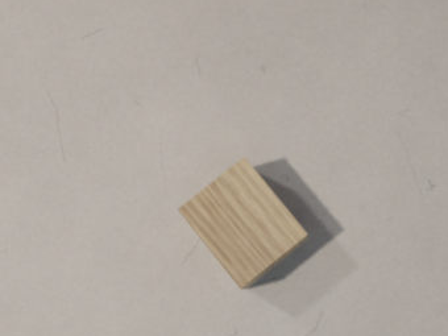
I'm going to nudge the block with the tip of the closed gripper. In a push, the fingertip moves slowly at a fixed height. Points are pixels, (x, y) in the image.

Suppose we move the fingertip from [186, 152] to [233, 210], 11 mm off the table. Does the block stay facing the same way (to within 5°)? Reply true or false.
true

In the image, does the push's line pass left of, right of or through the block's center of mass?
Through it

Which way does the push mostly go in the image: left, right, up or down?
down
